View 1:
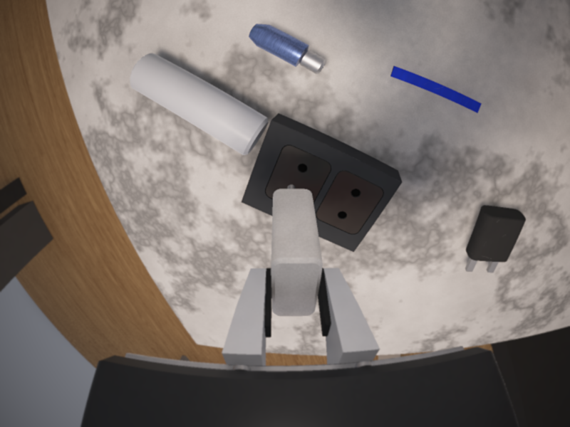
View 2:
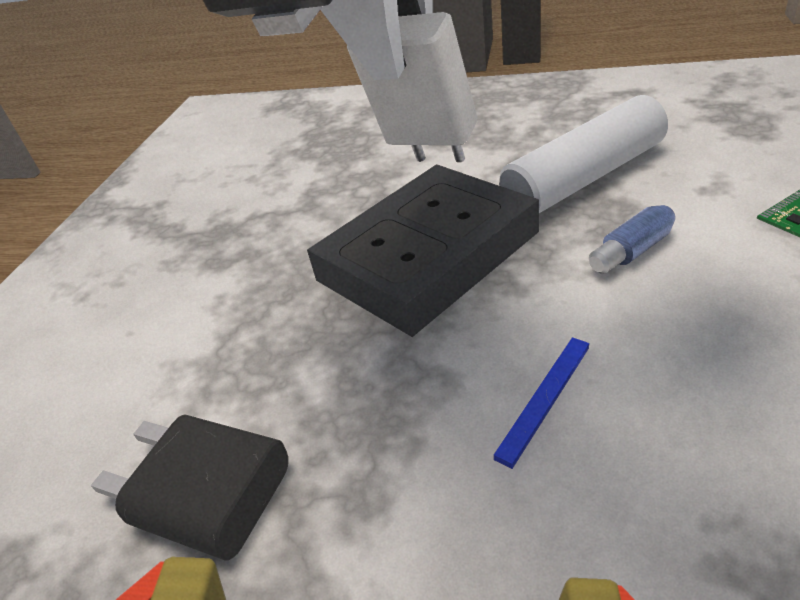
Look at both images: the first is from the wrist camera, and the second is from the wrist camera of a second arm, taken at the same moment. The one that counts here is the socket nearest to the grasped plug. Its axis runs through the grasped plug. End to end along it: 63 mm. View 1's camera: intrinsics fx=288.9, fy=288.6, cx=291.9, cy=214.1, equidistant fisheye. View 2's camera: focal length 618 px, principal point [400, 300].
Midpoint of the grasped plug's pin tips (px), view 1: [290, 201]
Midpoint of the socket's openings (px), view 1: [296, 180]
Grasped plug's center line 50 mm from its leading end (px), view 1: [294, 269]
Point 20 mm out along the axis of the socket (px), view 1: [290, 195]
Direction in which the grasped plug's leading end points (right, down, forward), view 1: [-0.03, -0.61, 0.79]
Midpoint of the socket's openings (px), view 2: [448, 209]
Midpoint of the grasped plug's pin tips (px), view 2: [440, 159]
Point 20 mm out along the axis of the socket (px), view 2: [444, 171]
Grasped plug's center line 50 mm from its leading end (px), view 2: [406, 59]
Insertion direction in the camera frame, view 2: [0.14, 0.75, 0.65]
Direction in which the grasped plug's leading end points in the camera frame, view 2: [0.31, 0.60, 0.74]
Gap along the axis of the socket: 26.7 mm
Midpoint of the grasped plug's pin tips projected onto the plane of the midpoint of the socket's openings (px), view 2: [446, 210]
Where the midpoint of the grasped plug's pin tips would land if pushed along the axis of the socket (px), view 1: [298, 181]
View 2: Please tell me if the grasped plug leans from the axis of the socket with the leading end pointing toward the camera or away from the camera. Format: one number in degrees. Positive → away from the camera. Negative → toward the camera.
10
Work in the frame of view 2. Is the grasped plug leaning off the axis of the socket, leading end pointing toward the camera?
No
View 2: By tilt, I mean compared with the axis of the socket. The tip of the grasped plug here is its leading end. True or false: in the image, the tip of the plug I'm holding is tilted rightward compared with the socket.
True
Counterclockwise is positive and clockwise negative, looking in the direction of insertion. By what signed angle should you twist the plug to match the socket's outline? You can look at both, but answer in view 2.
-20°
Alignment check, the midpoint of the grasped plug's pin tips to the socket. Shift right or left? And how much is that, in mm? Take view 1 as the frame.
Left, 1.3 mm
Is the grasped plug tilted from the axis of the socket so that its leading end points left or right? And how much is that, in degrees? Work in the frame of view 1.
Left, 14 degrees
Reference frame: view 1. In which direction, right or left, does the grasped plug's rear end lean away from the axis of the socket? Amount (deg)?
Right, 14 degrees
